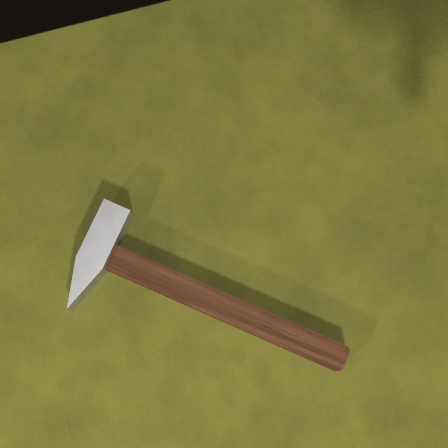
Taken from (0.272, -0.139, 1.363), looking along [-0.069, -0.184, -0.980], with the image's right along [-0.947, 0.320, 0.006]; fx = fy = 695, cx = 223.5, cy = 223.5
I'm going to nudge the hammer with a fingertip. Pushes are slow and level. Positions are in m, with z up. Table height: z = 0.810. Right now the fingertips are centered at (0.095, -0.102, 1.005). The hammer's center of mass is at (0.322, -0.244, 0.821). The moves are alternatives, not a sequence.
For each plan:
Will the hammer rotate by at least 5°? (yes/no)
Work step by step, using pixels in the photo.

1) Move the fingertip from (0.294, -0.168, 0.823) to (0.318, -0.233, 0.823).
Center of mass: (115, 255)
Path: (179, 335) to (124, 266)
The line of the push goes through the center of mass.
The fingertip meets that side 63° from head-on, so it slides along it, and the force ends up right of the center of mass.
That turns it counterclockwise.
Answer: yes

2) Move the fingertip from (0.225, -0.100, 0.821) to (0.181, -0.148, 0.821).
Center of mass: (115, 255)
Path: (294, 392) to (326, 314)
Looking along the push, its line passes 0.169 m right of the center of mass.
Pushing on the right turns it counterclockwise.
Answer: yes

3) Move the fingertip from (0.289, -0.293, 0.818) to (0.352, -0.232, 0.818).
Center of mass: (115, 255)
Path: (137, 185) to (85, 282)
Looking along the push, its line passes 0.012 m right of the center of mass.
Pushing on the right turns it counterclockwise.
Answer: yes

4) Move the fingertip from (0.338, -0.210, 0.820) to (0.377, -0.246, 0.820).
Center of mass: (115, 255)
Path: (109, 302) to (48, 275)
Looking along the push, its line passes 0.035 m left of the center of mass.
Pushing on the left turns it clockwise.
Answer: yes

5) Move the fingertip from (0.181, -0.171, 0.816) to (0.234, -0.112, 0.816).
Center of mass: (115, 255)
Path: (315, 286) to (276, 381)
Looking along the push, its line passes 0.154 m left of the center of mass.
Pushing on the left turns it clockwise.
Answer: yes

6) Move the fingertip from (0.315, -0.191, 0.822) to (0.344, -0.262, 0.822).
Center of mass: (115, 255)
Path: (144, 316) to (82, 242)
Looking along the push, its line passes 0.013 m left of the center of mass.
Pushing on the left turns it clockwise.
Answer: yes
